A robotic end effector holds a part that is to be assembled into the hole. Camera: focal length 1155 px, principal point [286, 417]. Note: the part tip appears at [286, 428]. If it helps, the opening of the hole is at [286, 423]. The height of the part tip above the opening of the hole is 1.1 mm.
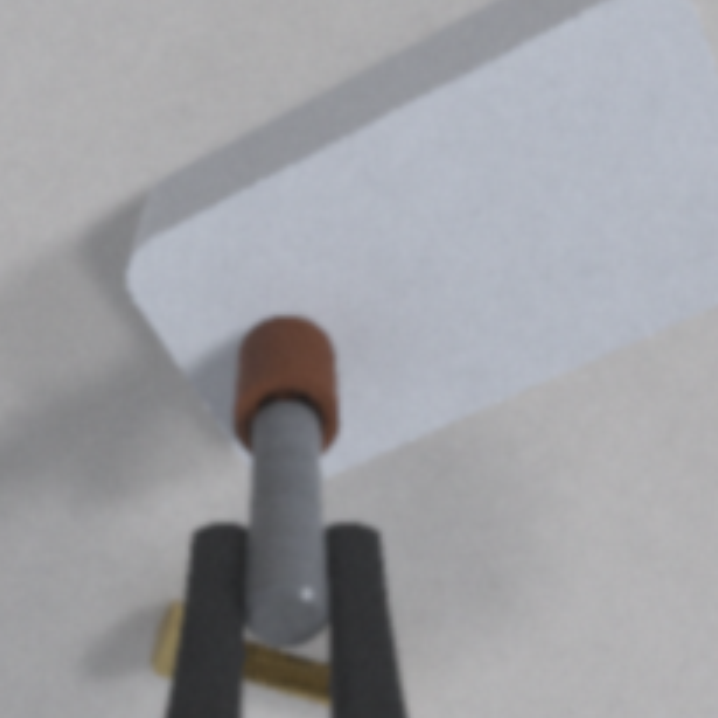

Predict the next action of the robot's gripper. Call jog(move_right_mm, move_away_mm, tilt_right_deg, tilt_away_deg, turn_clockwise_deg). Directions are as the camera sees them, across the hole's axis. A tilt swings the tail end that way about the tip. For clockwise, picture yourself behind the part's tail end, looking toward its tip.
jog(0.1, 0.0, 0, 0, 0)
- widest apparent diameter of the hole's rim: 71 px
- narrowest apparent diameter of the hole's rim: 60 px
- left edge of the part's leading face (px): [258, 428]
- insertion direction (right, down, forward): [0.00, -0.53, 0.85]
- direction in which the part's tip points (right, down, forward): [0.00, -0.53, 0.85]
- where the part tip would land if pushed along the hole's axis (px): [286, 423]
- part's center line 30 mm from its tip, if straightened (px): [286, 589]
